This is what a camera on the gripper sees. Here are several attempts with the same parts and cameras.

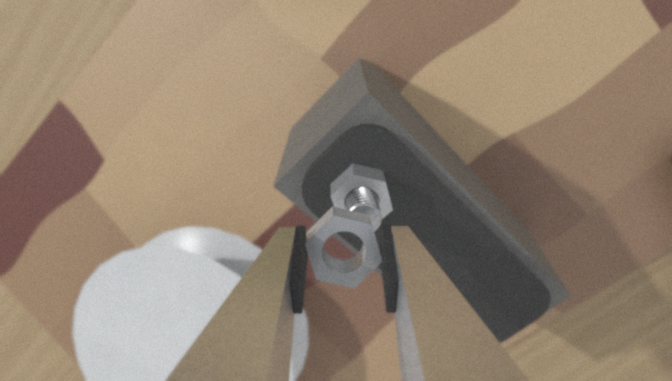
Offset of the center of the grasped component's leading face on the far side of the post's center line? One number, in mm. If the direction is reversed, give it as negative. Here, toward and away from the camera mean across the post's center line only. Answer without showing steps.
0.4
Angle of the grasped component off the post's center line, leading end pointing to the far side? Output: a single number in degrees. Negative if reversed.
14
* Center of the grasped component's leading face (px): [342, 240]
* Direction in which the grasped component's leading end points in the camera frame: [-0.02, -0.21, 0.98]
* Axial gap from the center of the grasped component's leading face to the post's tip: 6.6 mm

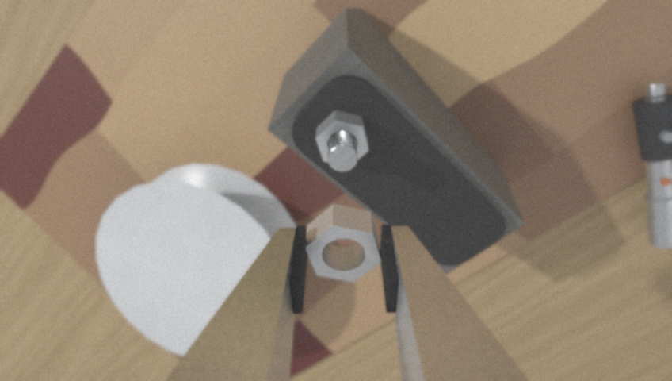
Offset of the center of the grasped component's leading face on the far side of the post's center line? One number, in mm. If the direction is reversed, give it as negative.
0.0
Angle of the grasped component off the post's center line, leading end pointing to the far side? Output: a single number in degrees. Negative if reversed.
0
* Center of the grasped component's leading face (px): [343, 231]
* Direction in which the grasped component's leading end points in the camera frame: [0.00, -0.56, 0.83]
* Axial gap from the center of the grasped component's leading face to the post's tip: 28.6 mm
